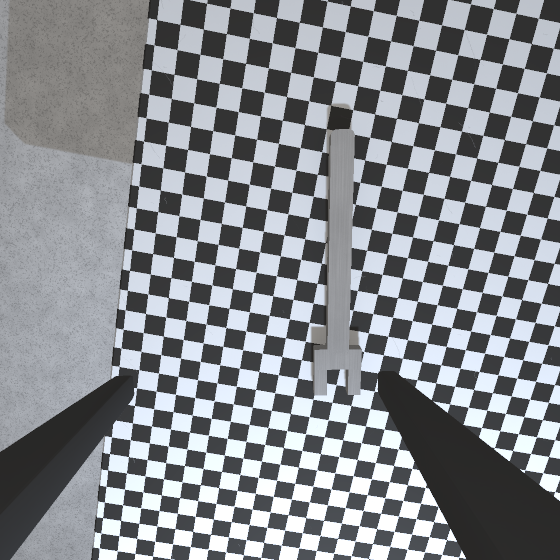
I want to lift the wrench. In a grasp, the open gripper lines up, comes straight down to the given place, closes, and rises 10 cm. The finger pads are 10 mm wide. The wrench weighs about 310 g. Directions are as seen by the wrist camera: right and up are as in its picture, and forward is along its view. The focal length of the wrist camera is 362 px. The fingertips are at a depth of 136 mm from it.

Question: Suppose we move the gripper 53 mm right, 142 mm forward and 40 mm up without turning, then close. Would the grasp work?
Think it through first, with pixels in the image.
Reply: Open fingertips: (277, 280) and (396, 277)
Their height above the table: 7 mm
Way in: clear.
The fingers overlap it by 3 mm from their tips.
Width at the pads: 16 mm
Once gripped, the pads press on it head-on.
Weight: about 310 g
Center of mass: (338, 282), 3 mm horizontally from the middle of where it's gripped
The pads can hold that.
Answer: Yes

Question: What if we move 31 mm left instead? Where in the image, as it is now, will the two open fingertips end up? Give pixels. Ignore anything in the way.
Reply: (51, 385) and (295, 380)

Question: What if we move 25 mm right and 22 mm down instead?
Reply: (198, 444) and (443, 440)

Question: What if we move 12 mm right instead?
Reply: (165, 385) and (409, 380)

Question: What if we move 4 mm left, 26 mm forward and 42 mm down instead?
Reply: (147, 461) and (352, 457)
